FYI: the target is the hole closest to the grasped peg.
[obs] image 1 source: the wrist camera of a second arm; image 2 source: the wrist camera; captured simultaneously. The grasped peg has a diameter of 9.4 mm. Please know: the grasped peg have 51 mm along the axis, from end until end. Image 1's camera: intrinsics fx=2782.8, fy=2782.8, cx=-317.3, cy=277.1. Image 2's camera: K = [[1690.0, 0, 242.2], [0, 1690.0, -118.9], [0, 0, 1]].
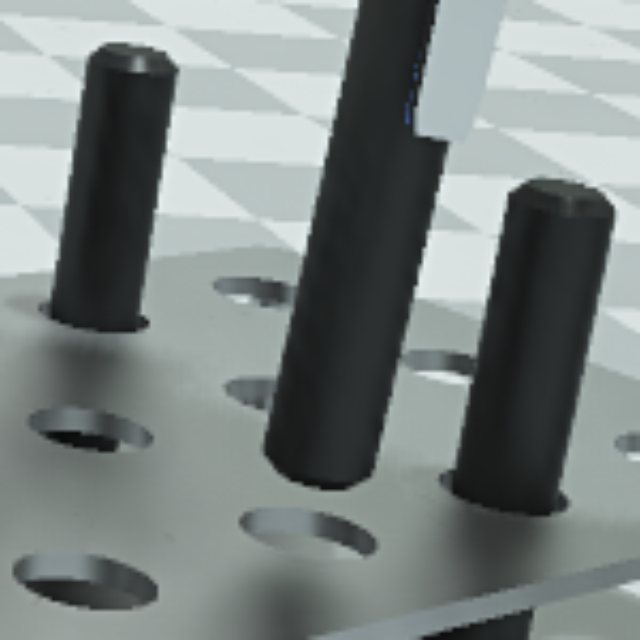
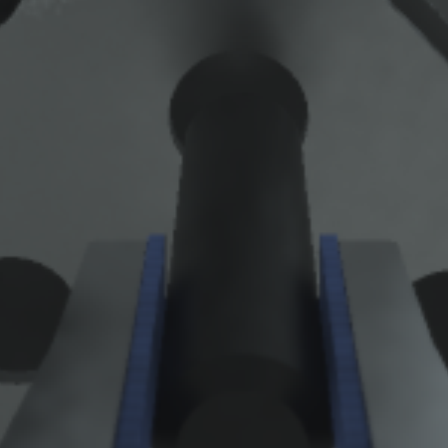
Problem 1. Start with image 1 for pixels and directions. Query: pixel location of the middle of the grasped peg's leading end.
[314, 475]

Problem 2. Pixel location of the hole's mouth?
[308, 532]

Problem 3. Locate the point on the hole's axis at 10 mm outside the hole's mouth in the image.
[328, 422]

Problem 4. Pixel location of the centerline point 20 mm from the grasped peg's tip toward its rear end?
[364, 249]

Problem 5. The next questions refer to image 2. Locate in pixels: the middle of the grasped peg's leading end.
[242, 144]

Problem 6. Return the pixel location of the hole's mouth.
[238, 117]

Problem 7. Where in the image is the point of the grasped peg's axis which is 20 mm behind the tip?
[242, 234]

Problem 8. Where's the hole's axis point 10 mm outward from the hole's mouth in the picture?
[237, 159]

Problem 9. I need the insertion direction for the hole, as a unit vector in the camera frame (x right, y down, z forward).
[0.01, -0.19, 0.98]

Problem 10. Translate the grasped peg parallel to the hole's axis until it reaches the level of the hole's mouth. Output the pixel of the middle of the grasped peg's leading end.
[243, 122]

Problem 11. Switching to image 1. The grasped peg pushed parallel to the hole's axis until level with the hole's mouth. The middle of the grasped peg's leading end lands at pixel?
[303, 533]

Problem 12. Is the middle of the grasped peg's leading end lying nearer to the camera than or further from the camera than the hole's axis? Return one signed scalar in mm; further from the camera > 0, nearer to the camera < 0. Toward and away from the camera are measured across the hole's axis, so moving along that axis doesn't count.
-0.4

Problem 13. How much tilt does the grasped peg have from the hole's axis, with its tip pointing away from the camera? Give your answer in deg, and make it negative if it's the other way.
0

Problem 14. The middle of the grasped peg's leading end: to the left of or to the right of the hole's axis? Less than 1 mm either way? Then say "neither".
neither

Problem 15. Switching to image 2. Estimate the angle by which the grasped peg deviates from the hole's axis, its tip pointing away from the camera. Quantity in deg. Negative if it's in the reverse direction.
2

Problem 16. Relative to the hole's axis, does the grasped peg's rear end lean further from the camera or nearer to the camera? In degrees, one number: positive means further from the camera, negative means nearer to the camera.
-2
